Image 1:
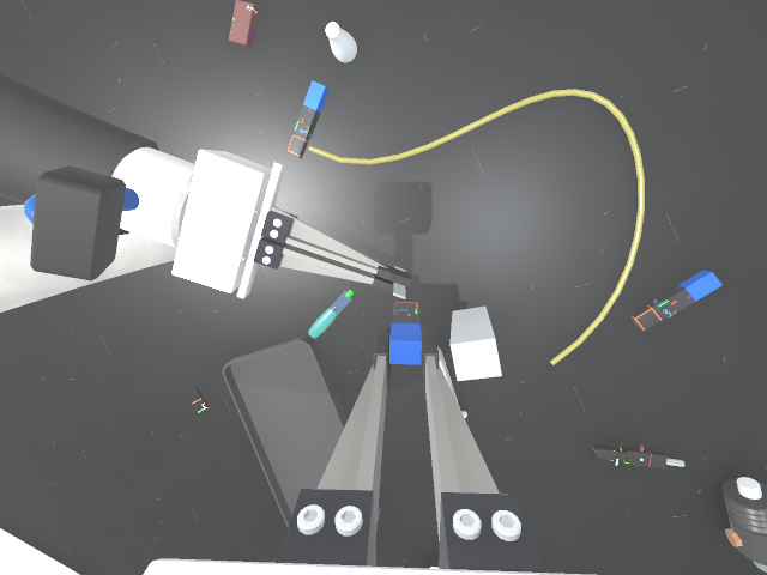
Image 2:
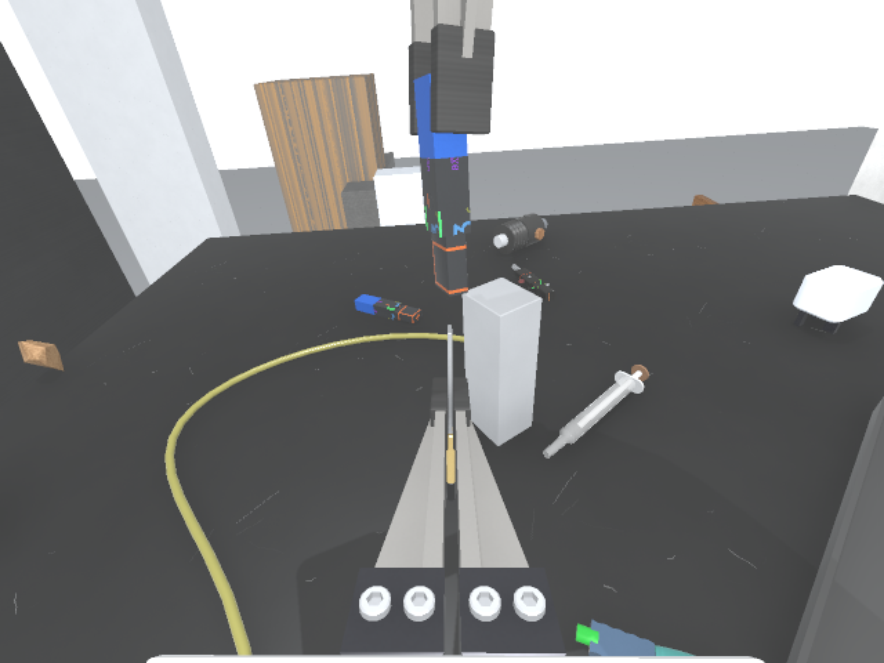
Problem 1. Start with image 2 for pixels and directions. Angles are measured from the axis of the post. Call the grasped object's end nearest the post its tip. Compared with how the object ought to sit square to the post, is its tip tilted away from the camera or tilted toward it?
Away from the camera

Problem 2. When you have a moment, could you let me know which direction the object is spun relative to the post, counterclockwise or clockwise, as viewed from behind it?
Counterclockwise

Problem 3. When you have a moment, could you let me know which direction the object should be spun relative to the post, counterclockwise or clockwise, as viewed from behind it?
Clockwise

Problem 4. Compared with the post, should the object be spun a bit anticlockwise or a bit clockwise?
clockwise

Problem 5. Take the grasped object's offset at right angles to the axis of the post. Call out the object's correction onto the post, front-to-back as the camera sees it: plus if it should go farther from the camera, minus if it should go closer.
-5 mm

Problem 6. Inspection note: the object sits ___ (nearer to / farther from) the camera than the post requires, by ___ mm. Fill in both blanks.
Farther from, 5 mm

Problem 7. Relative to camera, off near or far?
Far

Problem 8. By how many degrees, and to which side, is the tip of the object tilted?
3° to the right

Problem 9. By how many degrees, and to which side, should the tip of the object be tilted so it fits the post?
3° to the left

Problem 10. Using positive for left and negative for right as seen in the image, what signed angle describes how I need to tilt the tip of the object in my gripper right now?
3°
